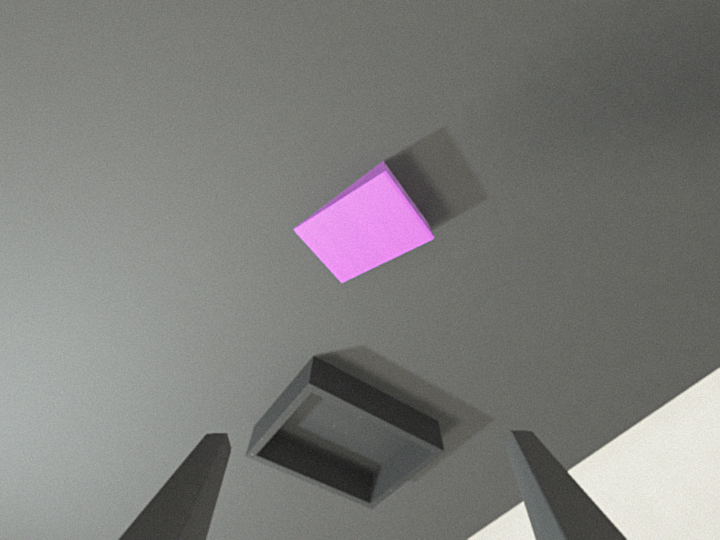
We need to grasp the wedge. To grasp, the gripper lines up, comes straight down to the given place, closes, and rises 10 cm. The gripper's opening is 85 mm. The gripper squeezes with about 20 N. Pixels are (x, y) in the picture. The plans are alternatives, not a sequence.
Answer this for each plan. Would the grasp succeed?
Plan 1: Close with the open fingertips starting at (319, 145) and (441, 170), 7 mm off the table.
No.
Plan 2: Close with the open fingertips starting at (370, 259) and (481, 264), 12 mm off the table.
No.
